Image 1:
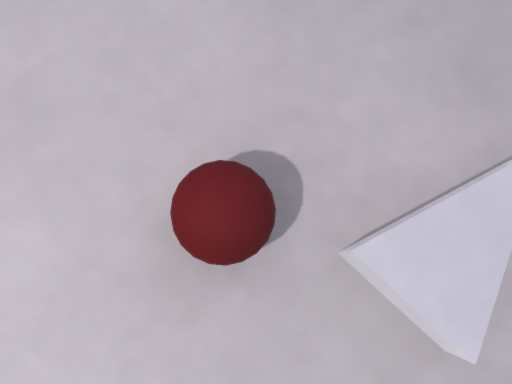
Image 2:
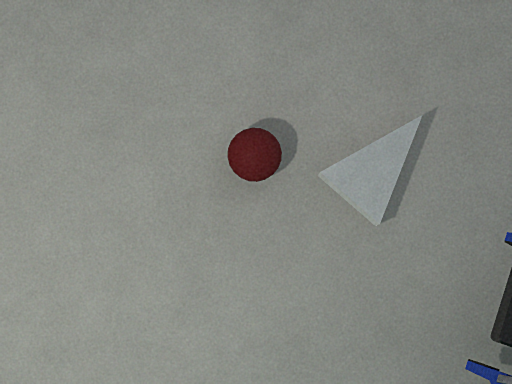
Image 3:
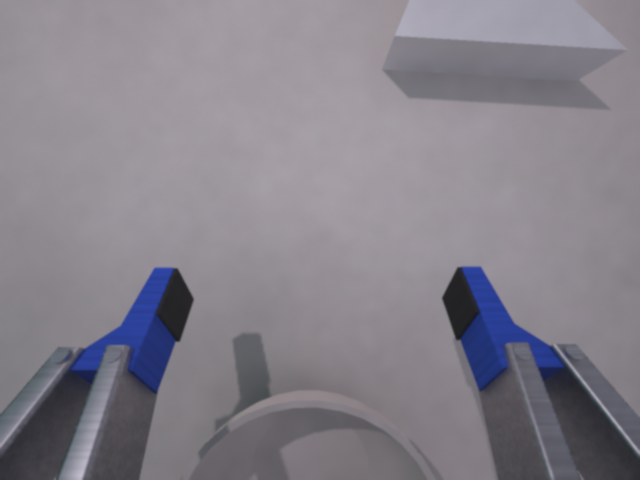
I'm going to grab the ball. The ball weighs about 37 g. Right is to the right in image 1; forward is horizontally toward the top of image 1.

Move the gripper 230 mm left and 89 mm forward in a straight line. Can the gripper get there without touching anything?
No.
